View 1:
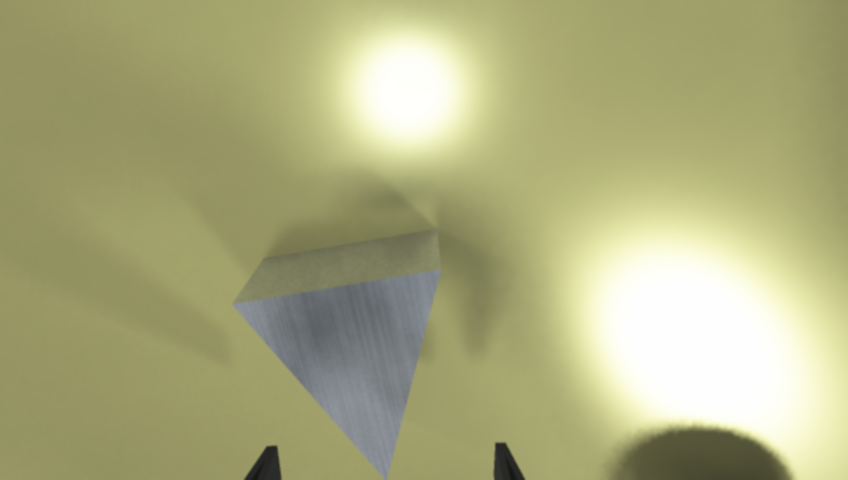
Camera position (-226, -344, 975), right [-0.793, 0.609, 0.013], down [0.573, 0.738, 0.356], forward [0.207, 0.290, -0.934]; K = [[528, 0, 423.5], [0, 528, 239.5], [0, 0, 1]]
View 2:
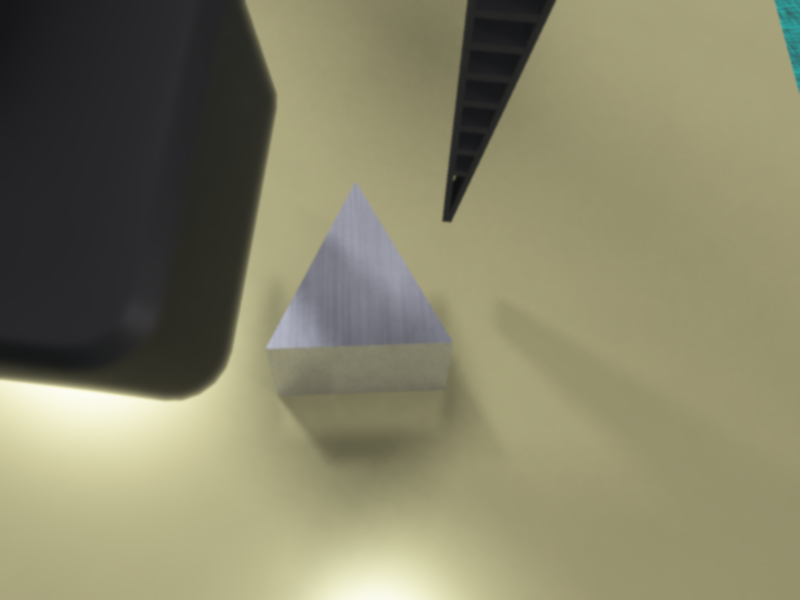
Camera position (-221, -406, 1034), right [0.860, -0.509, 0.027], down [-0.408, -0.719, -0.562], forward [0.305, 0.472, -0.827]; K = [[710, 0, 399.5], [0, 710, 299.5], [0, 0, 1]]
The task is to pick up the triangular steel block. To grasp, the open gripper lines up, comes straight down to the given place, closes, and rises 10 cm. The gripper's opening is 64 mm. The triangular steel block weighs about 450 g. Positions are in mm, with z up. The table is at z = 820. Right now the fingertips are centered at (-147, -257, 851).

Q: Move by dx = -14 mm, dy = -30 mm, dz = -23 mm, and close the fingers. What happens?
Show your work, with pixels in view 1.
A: Open fingertips: (265, 328) and (467, 326)
Their height above the table: 9 mm
Way in: clear.
The fingers overlap it by 22 mm from their tips.
Width at the pads: 40 mm
Once gripped, the pads press on it about 25° from head-on.
Weight: about 450 g
Center of mass: (359, 329), 3 mm horizontally from the middle of where it's gripped
The pads can hold that.
Answer: It's held firmly, and lifts cleanly.

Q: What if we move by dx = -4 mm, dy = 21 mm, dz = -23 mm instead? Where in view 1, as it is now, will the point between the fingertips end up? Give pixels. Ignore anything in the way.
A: (438, 442)

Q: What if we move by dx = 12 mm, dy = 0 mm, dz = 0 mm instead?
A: (356, 479)

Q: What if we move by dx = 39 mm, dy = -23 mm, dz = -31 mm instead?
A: (264, 408)
